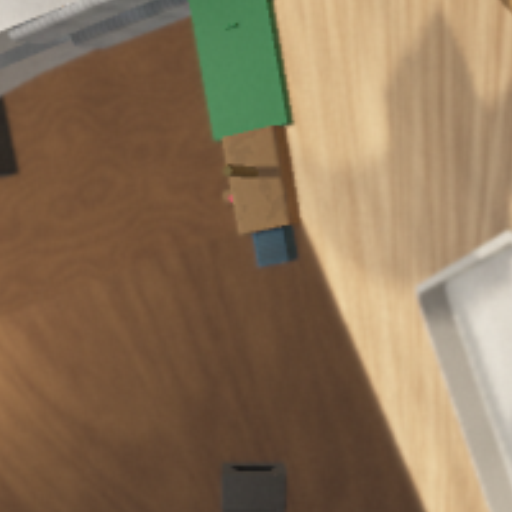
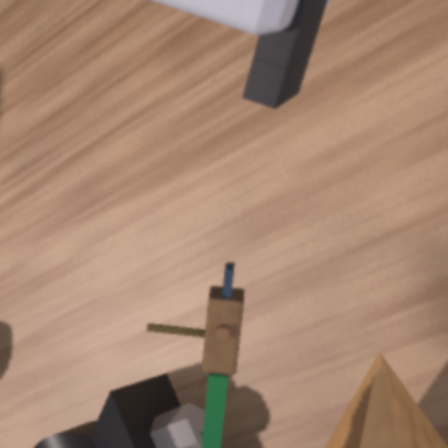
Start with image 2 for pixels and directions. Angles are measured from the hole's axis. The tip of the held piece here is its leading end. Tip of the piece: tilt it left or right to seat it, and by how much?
Right by 10°
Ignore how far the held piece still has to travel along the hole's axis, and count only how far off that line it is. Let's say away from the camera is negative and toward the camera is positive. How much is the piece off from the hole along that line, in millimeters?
-2.4 mm
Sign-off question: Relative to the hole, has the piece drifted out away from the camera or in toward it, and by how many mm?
Out away from the camera, 2.4 mm
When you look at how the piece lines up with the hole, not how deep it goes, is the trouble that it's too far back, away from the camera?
Yes
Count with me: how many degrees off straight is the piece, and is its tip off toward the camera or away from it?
14 degrees, away from the camera.
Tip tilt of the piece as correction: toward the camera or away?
As correction, the tip should be tilted 14° toward the camera.
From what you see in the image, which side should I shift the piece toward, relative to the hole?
The left
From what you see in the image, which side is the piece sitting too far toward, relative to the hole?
The right
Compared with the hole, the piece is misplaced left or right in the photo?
Right
